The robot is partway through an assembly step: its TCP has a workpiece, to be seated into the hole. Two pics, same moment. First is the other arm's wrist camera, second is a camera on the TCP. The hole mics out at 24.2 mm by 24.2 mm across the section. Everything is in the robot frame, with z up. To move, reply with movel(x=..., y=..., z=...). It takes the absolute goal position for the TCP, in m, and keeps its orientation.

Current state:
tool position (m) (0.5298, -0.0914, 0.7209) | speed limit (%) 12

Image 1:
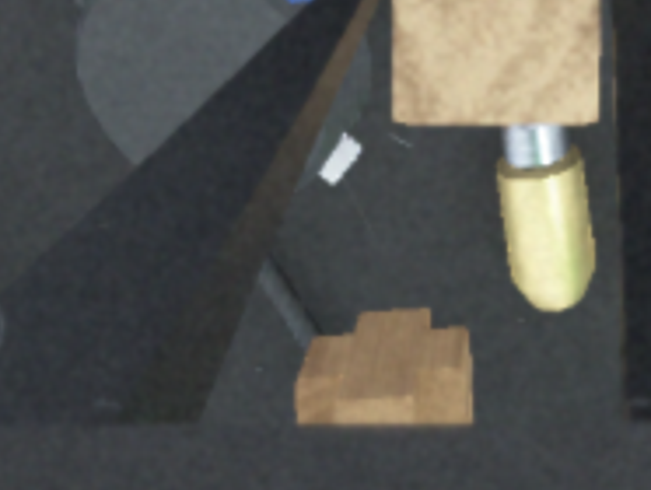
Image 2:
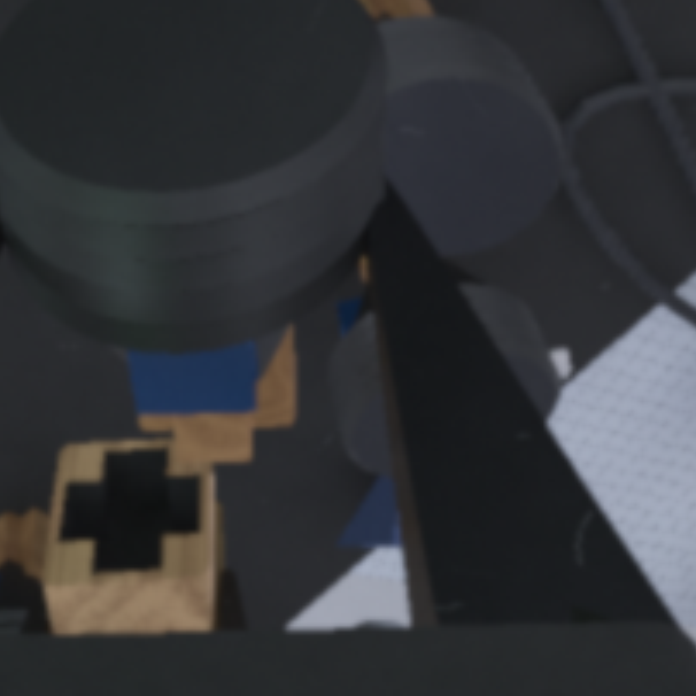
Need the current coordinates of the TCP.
(0.5298, -0.0914, 0.7209)

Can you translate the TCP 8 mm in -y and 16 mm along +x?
movel(x=0.5458, y=-0.0994, z=0.7209)

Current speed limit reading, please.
12%
